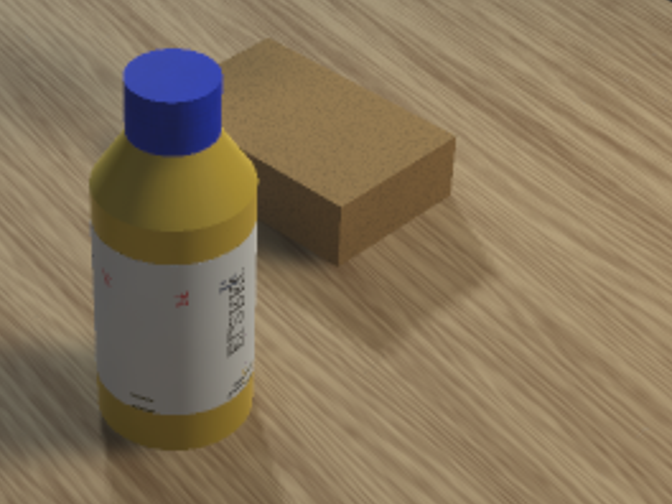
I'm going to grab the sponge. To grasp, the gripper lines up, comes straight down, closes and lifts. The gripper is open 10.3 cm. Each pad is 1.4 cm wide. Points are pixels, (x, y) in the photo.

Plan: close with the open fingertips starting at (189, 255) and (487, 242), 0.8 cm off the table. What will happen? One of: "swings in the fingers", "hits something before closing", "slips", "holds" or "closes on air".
slips
